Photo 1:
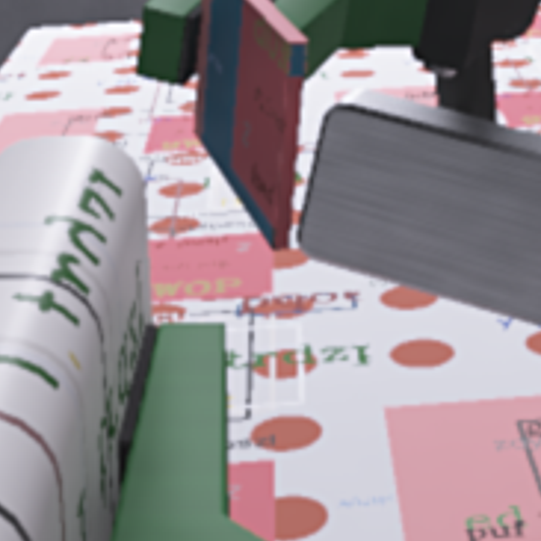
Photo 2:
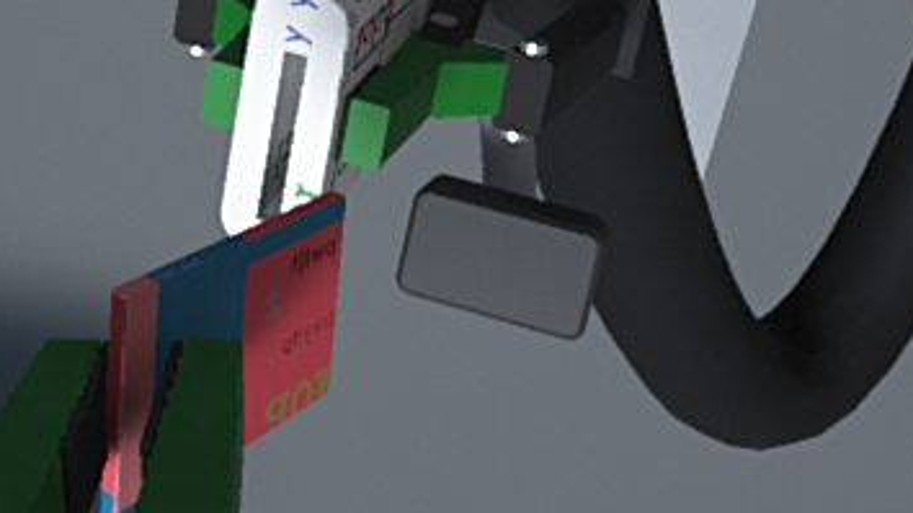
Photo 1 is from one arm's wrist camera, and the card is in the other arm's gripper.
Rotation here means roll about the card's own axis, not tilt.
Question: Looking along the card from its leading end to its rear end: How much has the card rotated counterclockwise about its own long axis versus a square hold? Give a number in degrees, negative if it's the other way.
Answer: +6
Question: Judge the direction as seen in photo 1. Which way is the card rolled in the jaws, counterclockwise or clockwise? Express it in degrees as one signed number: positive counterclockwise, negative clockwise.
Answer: +6
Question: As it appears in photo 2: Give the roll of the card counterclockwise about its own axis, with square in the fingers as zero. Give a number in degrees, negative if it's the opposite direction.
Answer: -6
